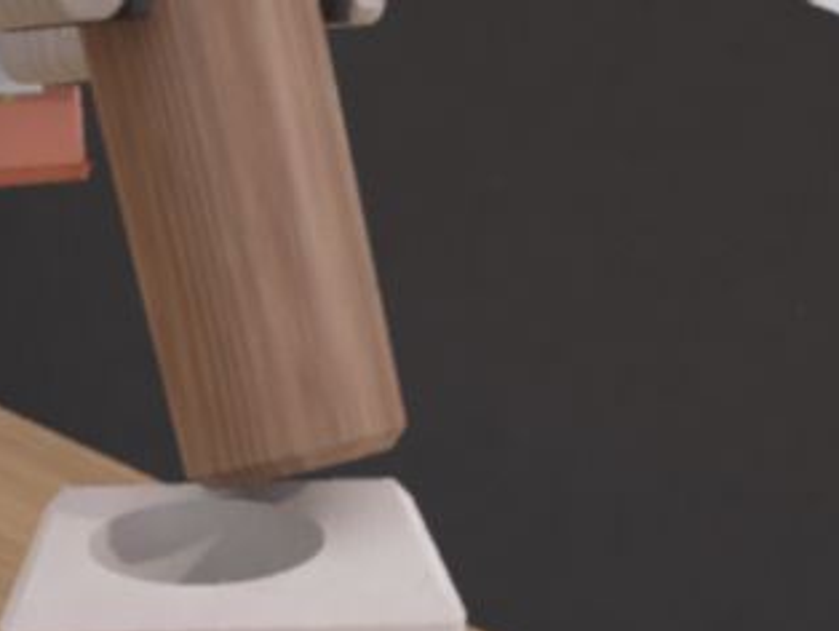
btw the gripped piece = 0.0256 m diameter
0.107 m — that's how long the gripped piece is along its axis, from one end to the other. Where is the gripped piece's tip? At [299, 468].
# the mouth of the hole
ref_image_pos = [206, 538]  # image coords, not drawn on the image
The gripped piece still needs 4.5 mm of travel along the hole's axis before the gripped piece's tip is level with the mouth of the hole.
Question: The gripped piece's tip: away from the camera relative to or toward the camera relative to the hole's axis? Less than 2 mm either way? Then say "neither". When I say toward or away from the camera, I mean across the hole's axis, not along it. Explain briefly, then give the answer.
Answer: Tip at [299, 468], hole at [206, 538]
Gap along the axis ≈ 4.5 mm
Pushed straight in, it lands at [299, 505]
Its miss has a component of 31.2 px away from the camera
Scale that way ≈ 3.08 px/mm
Offset = 31.2 / 3.08 = 10.1 mm
Answer: away
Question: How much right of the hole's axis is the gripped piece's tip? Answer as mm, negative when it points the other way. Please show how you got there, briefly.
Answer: Tip at [299, 468], hole at [206, 538]
Gap along the axis ≈ 4.5 mm
Pushed straight in, it lands at [299, 505]
Its miss has a component of 93.4 px right
Scale that way ≈ 8.85 px/mm
Offset = 93.4 / 8.85 = 10.6 mm
Answer: +10.6
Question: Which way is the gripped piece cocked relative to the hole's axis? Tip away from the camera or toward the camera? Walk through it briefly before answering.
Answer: If it were straight, the gripped piece would be seen about 72° from end-on
It's seen about 88° from end-on
Its tail end leans 88 - 72 = 16° away from the camera, so its tip points toward the camera
Answer: toward
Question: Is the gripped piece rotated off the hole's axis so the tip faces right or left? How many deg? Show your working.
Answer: Tip at [299, 468]
30 mm back along its center line: [238, 201]
If it were straight, that would be at [300, 187]
The difference has a component of 60.5 px left
At about 9.37 px/mm, that's 60.5 / 9.37 = 6.5 mm
Its tail end leans asin(6.5 / 30) = 13° that way, so its tip points right
Answer: 13° right
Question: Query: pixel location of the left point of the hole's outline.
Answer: [88, 540]
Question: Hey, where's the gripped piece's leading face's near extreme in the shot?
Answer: [297, 473]
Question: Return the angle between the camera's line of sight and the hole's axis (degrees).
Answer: 69
